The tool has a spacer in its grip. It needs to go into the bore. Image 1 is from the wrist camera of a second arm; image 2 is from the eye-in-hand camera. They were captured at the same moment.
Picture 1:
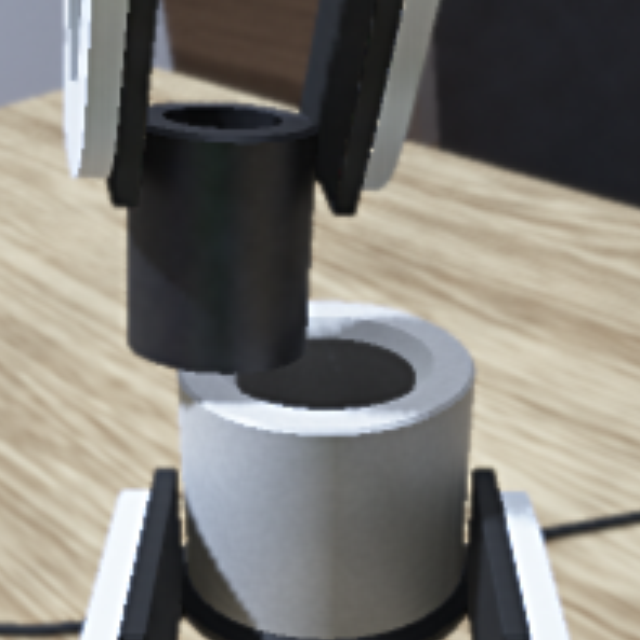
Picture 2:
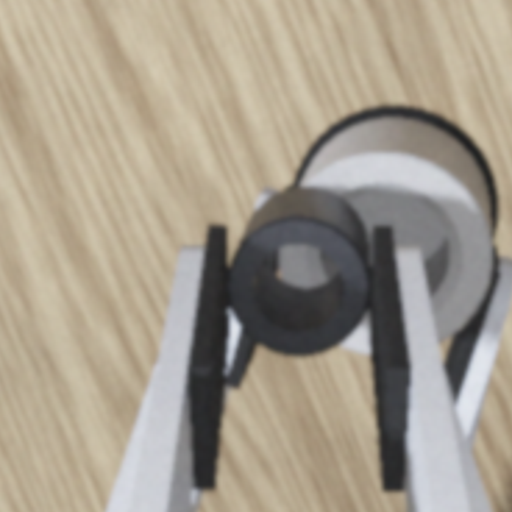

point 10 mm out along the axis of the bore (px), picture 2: (378, 283)
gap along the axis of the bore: 2.2 mm
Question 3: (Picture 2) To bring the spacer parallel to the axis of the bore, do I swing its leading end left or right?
right
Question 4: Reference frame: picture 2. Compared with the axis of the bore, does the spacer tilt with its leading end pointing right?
no
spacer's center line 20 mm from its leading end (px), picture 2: (298, 288)
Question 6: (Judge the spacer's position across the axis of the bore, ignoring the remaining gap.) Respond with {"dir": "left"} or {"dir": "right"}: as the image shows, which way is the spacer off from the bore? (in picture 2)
{"dir": "left"}
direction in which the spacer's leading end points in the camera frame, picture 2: [0.07, -0.21, 0.97]
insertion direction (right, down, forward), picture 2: [0.15, -0.29, 0.94]
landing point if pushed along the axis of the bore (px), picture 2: (307, 243)
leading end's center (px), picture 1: (216, 343)
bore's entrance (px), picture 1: (325, 360)
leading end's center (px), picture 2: (305, 249)
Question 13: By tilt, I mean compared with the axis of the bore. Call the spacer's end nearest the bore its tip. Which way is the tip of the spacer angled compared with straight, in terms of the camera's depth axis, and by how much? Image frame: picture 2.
Away from the camera, 6°
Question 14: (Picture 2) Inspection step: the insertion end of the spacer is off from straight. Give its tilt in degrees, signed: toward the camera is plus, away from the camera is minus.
-6°
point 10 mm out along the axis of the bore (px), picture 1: (326, 258)
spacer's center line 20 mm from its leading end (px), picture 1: (223, 119)
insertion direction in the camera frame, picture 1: [0.00, 0.84, 0.54]
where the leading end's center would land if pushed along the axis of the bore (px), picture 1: (217, 365)
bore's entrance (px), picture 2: (383, 257)
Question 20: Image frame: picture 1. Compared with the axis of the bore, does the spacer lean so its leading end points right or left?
left
